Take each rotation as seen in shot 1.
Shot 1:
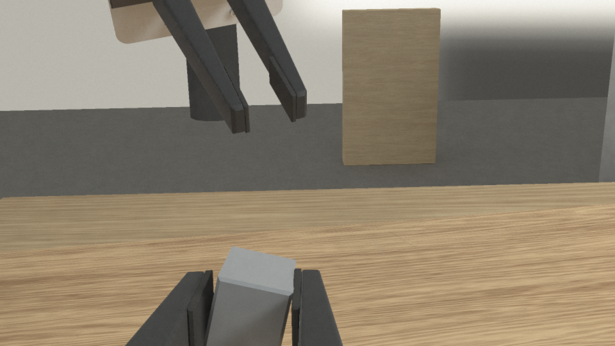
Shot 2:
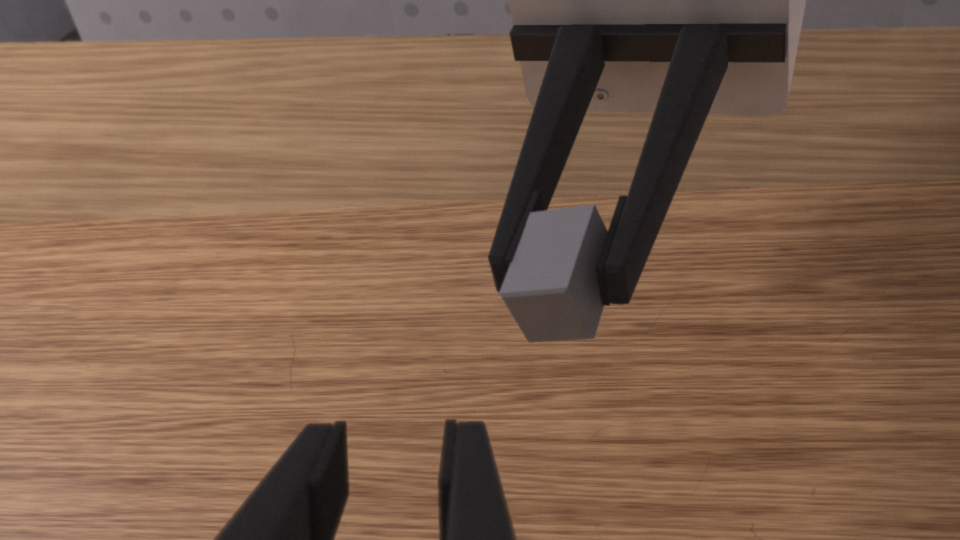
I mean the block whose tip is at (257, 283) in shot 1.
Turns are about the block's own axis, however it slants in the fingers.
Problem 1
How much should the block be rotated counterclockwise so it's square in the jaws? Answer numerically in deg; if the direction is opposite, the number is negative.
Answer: 13.5

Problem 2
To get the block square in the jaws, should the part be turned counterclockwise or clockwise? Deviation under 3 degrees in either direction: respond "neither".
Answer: Counterclockwise

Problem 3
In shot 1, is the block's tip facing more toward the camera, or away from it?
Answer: Away
